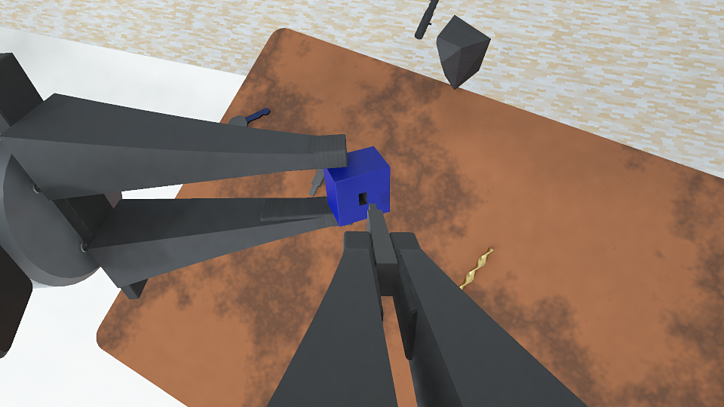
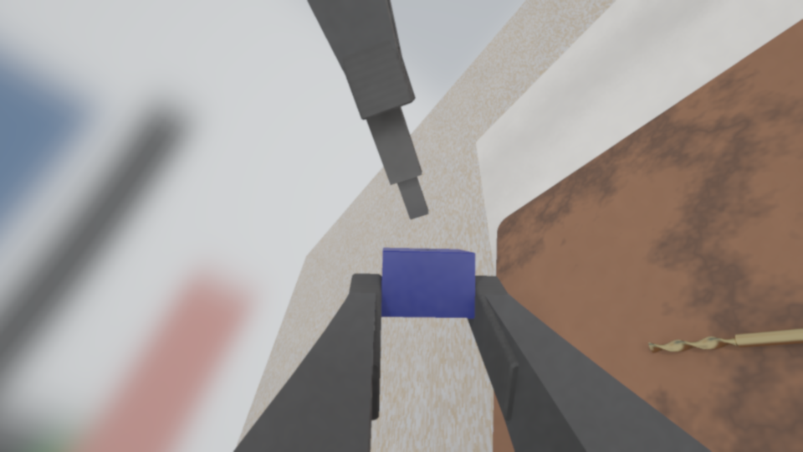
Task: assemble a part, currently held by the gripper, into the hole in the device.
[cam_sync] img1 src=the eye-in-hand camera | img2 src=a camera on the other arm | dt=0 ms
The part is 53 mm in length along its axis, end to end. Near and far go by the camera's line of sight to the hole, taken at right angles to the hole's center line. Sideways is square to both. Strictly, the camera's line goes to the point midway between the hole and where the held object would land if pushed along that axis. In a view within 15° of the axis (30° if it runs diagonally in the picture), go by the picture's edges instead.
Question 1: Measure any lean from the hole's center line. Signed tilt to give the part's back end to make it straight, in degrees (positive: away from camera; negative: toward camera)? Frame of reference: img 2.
+20°

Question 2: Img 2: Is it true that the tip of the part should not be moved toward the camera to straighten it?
No

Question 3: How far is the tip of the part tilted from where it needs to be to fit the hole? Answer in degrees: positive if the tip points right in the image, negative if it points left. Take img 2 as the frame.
+20°

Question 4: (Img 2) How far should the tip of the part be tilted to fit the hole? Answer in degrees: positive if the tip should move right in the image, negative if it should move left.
-20°

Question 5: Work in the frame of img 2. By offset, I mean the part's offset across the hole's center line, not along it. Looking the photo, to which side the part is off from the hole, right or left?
Left

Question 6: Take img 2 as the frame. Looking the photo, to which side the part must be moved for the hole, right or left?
Right

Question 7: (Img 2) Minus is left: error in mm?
-2 mm
